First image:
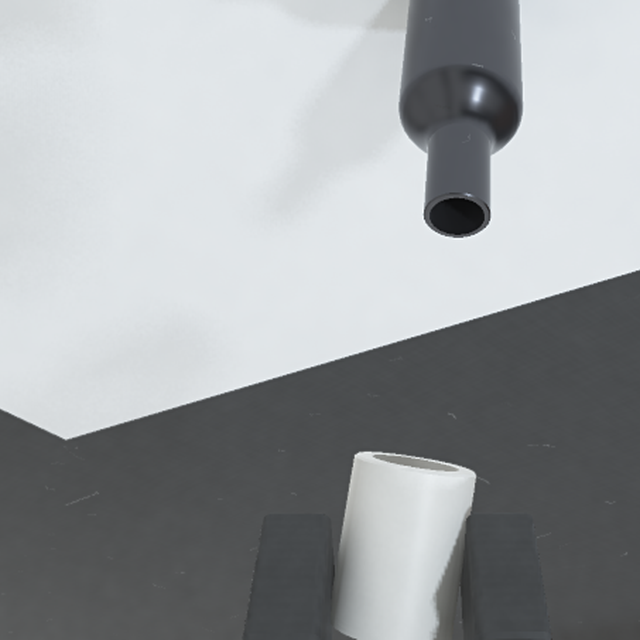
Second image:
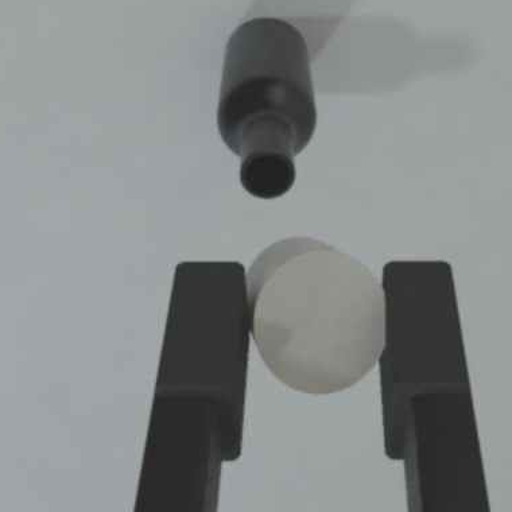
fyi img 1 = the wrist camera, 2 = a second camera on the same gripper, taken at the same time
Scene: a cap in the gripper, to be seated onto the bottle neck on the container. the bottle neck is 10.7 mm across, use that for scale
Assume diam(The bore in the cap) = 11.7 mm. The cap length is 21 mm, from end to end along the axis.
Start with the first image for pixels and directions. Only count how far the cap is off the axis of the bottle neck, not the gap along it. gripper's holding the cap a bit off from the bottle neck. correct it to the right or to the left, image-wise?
to the right
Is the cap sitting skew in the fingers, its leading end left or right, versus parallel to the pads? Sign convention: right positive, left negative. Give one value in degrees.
9
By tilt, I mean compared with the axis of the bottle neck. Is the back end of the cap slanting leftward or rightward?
It slants leftward.
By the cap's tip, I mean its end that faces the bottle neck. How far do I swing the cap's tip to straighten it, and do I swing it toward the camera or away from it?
29°, away from the camera
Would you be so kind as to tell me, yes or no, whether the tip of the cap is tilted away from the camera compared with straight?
No
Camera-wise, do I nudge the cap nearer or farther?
nearer
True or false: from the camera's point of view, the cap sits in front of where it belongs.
False
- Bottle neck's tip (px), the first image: [457, 216]
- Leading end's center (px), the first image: [415, 462]
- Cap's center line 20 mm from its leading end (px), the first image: [391, 618]
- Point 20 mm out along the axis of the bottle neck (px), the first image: [453, 321]
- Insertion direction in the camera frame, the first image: [0.05, -0.81, 0.58]
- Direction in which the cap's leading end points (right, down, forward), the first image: [0.16, -0.98, 0.11]
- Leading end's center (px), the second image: [298, 294]
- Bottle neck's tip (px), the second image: [267, 175]
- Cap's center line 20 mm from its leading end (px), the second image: [321, 319]
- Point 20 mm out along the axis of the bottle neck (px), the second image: [268, 235]
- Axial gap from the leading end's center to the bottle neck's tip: 40 mm
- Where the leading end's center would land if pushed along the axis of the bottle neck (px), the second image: [289, 158]
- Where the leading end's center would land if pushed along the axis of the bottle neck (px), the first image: [429, 229]
